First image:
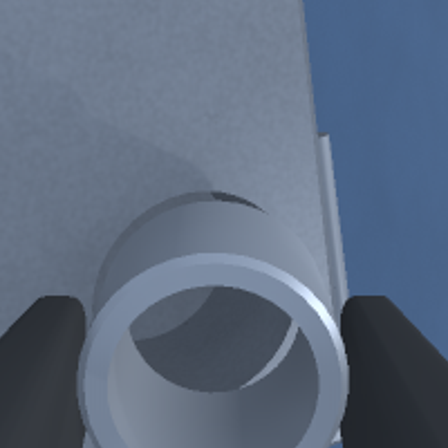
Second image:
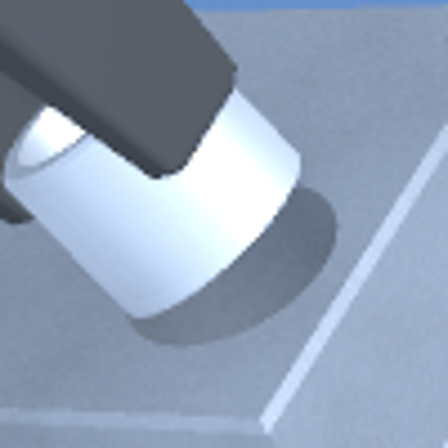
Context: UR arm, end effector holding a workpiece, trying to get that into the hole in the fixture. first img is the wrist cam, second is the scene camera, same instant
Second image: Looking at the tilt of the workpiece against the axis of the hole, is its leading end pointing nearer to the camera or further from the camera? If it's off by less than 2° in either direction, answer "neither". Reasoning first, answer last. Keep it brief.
If it were straight, the workpiece would be seen about 56° from end-on
It's seen about 73° from end-on
Its rear end leans 73 - 56 = 17° further from the camera, so its leading end points nearer to the camera
=> nearer
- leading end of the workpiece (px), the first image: (213, 310)
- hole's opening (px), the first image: (199, 298)
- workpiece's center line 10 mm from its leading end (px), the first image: (213, 345)
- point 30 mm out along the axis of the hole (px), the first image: (321, 397)
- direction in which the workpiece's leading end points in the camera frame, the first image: [-0.05, -0.15, 0.99]
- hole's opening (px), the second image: (229, 264)
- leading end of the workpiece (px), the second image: (212, 233)
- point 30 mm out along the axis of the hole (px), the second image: (109, 54)
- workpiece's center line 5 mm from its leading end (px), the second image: (180, 200)
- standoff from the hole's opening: 4.5 mm
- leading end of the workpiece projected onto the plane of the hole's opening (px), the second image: (230, 264)
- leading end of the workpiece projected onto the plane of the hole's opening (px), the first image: (199, 298)
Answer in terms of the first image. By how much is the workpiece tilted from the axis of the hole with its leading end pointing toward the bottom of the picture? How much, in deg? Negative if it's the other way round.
-1
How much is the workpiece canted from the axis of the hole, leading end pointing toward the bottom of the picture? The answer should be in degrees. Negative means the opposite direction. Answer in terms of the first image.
-1
